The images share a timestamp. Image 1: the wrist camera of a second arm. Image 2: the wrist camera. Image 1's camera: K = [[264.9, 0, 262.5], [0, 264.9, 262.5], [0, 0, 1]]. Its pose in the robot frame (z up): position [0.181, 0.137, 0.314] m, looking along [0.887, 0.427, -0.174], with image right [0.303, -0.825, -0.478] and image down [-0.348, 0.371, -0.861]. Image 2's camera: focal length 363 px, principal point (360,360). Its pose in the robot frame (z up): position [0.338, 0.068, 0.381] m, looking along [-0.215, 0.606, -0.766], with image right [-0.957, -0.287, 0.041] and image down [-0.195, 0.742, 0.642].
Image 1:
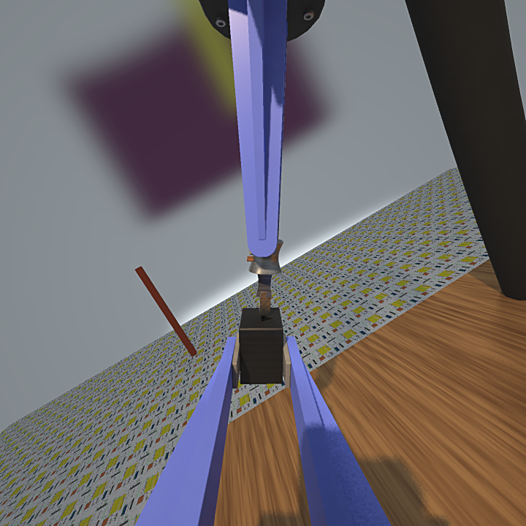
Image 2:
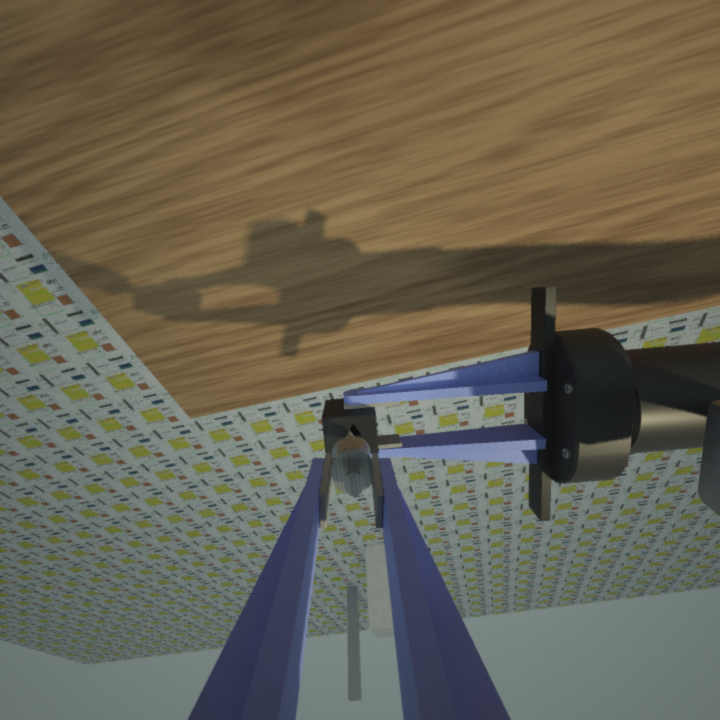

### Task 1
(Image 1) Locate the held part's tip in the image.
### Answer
(262,314)

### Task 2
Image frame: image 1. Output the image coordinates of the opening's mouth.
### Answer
(265,318)

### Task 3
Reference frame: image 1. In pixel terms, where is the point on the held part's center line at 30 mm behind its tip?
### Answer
(265,260)

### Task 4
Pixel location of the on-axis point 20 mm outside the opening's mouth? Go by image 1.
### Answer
(265,281)

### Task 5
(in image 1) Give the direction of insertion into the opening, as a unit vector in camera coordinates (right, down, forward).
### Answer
[0.00, 0.98, 0.22]

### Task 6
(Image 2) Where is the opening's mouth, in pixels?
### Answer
(353,431)

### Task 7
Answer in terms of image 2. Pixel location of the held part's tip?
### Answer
(349,435)

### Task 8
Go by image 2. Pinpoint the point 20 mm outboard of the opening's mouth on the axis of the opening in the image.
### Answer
(354,449)

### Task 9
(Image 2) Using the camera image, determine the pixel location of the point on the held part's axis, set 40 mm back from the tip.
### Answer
(352,472)

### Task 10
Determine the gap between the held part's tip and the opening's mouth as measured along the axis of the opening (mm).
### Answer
1 mm

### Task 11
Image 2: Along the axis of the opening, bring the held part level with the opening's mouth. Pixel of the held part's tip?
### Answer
(349,434)

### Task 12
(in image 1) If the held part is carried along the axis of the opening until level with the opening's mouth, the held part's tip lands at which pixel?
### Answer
(262,316)

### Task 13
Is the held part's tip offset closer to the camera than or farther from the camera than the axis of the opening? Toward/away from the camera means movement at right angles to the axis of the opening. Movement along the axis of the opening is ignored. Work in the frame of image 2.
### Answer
Farther

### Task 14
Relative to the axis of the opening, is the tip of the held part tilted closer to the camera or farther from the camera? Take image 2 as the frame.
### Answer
Farther

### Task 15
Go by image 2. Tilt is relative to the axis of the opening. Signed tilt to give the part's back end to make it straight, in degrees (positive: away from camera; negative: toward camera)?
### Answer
+3.0°

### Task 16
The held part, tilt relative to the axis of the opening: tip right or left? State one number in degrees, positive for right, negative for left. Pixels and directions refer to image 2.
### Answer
-1.8

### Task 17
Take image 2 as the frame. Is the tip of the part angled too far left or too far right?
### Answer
Too far left

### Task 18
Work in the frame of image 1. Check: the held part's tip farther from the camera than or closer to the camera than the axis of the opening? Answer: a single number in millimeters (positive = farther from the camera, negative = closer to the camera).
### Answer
2

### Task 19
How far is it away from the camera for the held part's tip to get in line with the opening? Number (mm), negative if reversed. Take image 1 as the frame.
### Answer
-2
